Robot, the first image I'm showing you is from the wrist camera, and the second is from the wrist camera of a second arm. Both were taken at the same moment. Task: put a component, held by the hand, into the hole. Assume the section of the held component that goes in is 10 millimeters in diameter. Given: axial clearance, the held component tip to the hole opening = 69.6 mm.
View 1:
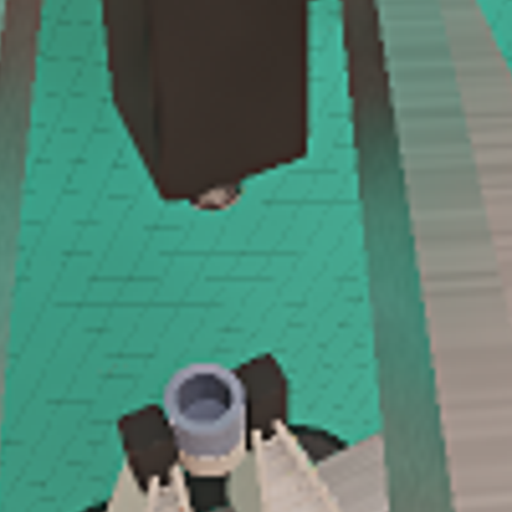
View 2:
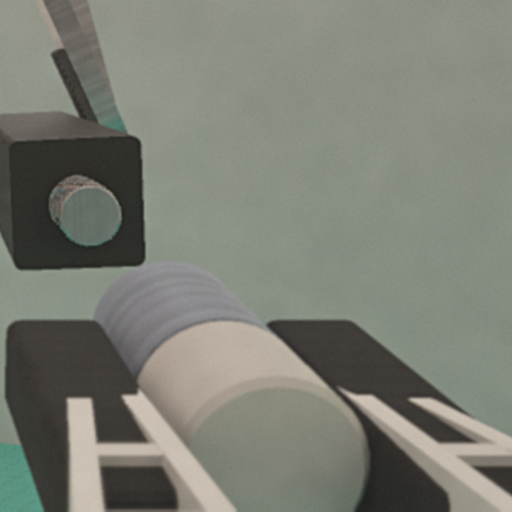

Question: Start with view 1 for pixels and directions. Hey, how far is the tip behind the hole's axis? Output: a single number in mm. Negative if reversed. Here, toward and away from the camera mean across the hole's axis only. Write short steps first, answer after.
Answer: View 1: tip at [211, 187], hole at [204, 398]
View 2: tip at [90, 215], hole at [165, 333]
Let g be the gap along the axis, d the offset away from view 1's camera, and s the offset to the right in view 1
s ≈ 4.8 mm
In view 1 it looks 32.6 mm out along the axis: 0.35 g + 0.94 d - 0.02 s = 32.6
In view 2 it looks 21.0 mm out along the axis: 0.43 g - 0.86 d - 0.27 s = 21.0
Solving: g = 69.6 mm, d = 8.9 mm
Final answer: 8.9
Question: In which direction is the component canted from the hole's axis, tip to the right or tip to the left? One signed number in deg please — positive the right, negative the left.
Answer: -1
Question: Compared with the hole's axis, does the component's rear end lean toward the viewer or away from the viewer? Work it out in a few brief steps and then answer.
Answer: If it were straight, the component would be seen about 29° from end-on
It's seen about 37° from end-on
Its rear end leans 37 - 29 = 8° away from the viewer, so its tip points toward the viewer
Final answer: Away
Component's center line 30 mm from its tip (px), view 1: [204, 59]
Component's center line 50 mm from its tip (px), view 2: [53, 182]
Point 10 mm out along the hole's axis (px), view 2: [139, 300]
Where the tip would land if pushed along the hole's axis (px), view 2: [238, 395]
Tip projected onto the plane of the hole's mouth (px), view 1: [225, 354]
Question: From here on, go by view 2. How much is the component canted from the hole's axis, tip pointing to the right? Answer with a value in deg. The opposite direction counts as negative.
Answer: -4
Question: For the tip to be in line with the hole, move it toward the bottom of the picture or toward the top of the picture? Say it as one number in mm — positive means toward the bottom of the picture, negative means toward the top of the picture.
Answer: -6.6
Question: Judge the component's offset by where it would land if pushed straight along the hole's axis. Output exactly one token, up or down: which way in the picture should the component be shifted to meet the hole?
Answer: up
